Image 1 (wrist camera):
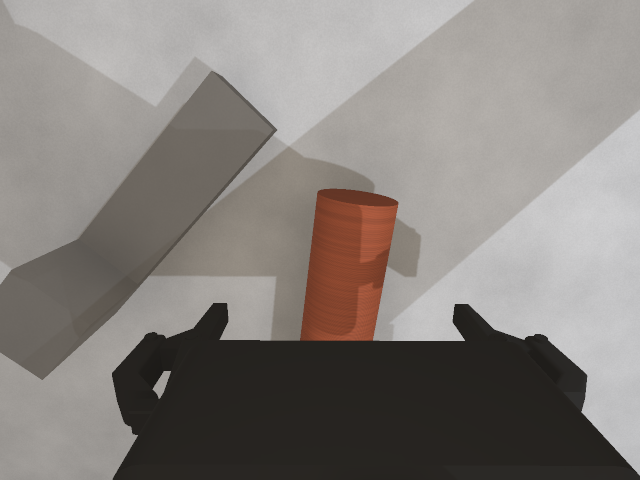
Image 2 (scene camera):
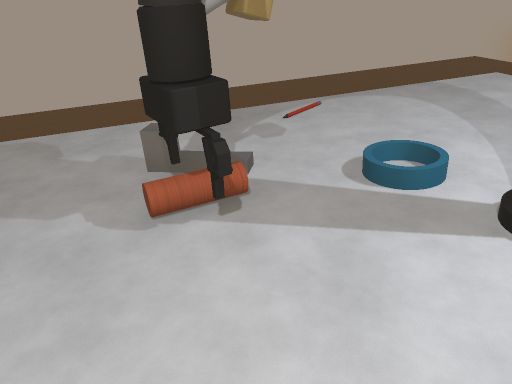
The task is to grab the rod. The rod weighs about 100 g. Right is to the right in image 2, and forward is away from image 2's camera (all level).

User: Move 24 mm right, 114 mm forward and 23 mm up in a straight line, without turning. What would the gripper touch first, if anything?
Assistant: Nothing
